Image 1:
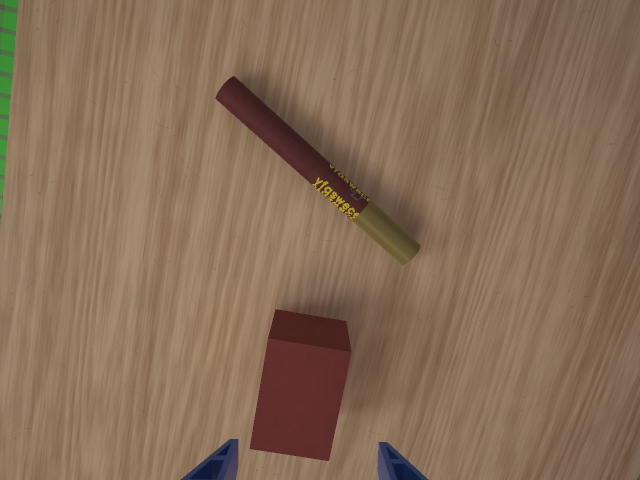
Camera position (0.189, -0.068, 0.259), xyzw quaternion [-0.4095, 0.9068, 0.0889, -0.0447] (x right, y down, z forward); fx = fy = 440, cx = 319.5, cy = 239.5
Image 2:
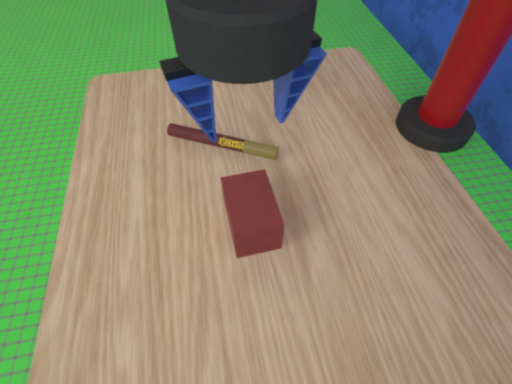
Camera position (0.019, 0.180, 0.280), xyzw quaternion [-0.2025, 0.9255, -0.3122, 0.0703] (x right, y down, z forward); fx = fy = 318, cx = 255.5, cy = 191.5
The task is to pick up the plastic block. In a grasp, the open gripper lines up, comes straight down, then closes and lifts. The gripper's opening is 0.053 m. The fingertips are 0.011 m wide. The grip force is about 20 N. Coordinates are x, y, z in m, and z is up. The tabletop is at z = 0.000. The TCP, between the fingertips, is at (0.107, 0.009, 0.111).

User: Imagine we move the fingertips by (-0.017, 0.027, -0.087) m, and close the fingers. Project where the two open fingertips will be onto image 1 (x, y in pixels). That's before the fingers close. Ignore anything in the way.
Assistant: (251, 398) and (341, 400)

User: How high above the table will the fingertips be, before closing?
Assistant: 0.025 m

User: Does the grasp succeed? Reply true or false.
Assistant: true

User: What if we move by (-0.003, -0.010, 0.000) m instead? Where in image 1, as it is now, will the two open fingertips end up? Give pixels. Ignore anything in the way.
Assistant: (263, 442) and (403, 444)

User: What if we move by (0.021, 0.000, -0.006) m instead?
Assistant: (204, 406) and (341, 408)

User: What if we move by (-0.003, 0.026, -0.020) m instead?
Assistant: (208, 461) and (331, 463)
